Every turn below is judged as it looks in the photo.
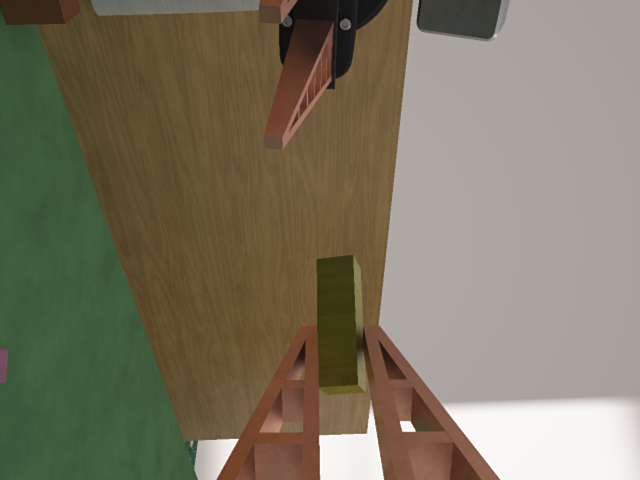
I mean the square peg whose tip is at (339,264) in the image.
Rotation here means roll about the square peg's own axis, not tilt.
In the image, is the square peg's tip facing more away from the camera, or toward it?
Away
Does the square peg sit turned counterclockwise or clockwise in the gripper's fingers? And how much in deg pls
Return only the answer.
Counterclockwise, 16 deg
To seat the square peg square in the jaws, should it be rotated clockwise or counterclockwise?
Clockwise
